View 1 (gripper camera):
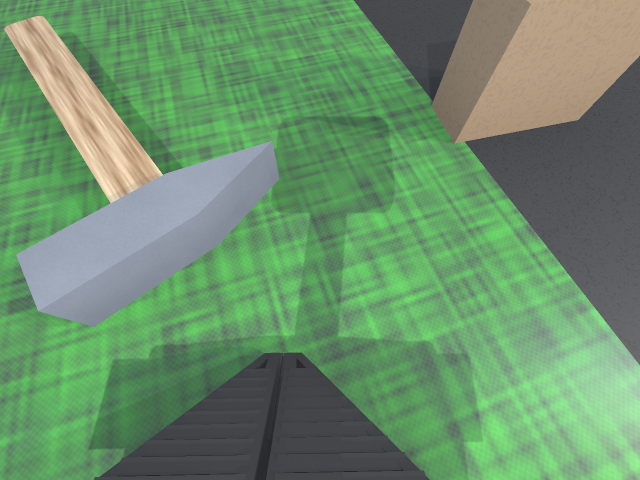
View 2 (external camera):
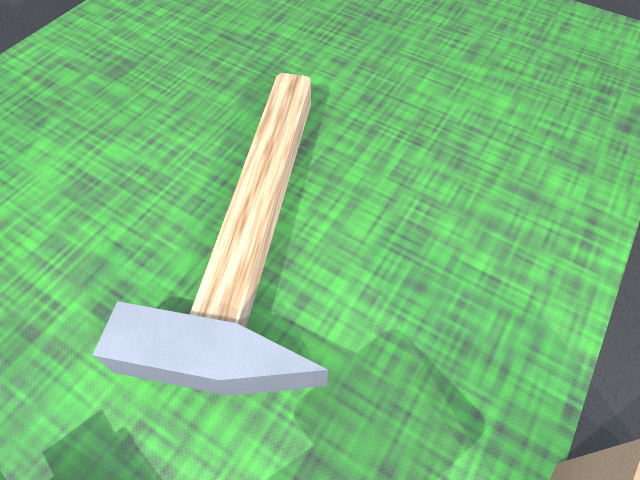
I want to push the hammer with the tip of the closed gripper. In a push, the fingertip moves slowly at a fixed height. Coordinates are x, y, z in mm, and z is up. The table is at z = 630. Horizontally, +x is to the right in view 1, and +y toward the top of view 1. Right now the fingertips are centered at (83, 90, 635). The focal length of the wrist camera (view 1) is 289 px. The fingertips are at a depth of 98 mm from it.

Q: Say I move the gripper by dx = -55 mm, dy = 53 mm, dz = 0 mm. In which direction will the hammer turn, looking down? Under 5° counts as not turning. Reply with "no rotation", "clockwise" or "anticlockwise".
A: no rotation

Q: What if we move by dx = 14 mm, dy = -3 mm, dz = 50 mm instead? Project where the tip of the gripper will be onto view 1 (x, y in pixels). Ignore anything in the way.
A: (331, 361)

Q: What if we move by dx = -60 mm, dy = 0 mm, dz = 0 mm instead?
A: (105, 363)
